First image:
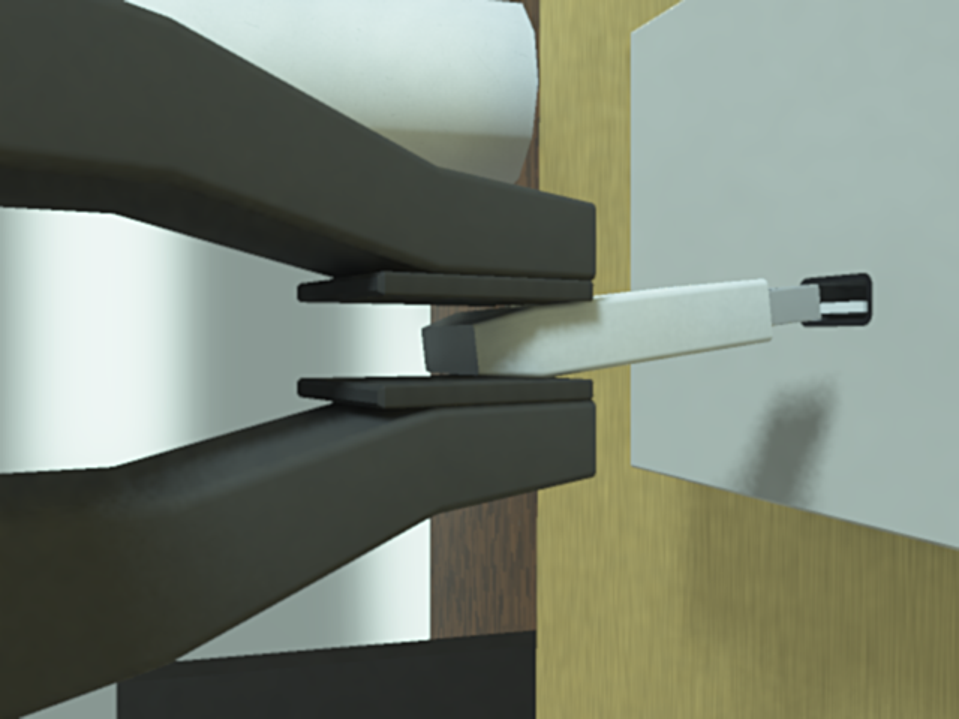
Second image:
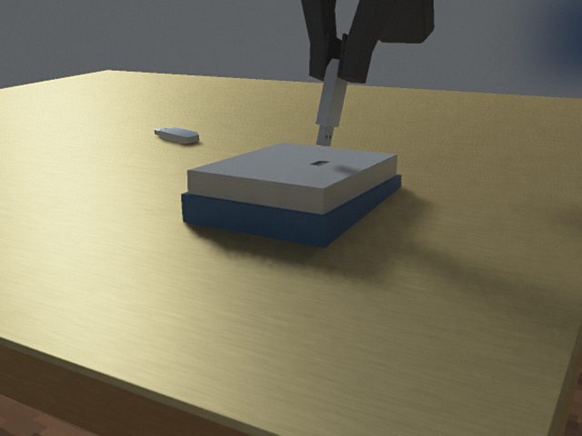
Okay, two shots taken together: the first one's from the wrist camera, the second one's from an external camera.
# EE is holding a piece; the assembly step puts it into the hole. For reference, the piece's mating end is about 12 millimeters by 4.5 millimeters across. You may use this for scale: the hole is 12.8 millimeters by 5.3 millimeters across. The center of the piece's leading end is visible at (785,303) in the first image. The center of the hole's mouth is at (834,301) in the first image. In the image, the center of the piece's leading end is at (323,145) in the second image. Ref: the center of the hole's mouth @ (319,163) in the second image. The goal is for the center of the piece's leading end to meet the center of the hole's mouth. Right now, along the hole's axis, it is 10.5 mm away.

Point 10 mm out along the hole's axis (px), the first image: (775,300)
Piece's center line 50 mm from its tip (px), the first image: (457,348)
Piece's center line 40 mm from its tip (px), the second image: (336,79)
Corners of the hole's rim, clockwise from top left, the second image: (311,164), (320,160), (328,161), (319,165)
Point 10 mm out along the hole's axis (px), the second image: (320,146)
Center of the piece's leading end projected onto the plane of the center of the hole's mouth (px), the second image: (322,162)
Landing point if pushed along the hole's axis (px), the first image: (848,304)

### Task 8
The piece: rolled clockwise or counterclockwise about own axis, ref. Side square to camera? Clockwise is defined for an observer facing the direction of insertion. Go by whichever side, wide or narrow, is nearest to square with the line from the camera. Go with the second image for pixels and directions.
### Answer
Clockwise

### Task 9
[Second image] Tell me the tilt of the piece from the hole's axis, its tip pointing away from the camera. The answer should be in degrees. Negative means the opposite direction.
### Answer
-5

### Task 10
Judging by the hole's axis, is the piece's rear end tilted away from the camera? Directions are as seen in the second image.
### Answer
Yes

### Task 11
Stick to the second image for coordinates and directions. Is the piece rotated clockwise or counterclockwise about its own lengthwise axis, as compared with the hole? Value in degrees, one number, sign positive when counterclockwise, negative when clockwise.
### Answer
0

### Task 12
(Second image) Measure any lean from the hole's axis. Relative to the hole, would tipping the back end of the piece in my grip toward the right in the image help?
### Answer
No

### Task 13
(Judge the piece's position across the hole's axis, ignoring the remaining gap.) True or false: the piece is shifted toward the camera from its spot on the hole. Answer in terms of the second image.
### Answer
False

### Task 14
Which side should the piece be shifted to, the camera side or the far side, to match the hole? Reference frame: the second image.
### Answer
The camera side, 2 mm.

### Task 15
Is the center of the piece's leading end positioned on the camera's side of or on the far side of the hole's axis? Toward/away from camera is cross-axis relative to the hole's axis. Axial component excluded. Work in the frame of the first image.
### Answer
Camera's side

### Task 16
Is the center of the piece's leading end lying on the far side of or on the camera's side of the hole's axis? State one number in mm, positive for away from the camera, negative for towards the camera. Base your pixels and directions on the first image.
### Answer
-3
